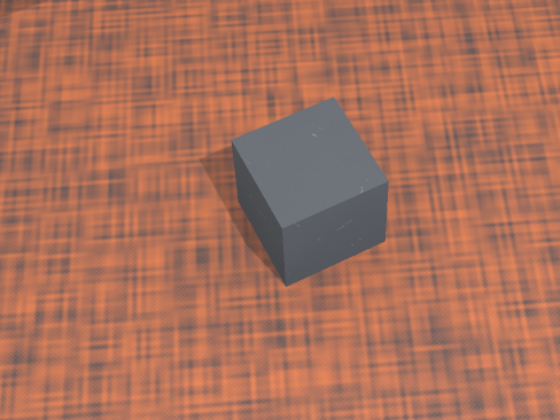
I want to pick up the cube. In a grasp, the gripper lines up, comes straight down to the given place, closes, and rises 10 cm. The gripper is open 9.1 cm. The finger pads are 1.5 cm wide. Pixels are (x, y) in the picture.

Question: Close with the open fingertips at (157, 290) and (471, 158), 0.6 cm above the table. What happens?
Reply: It's held firmly, and lifts cleanly.
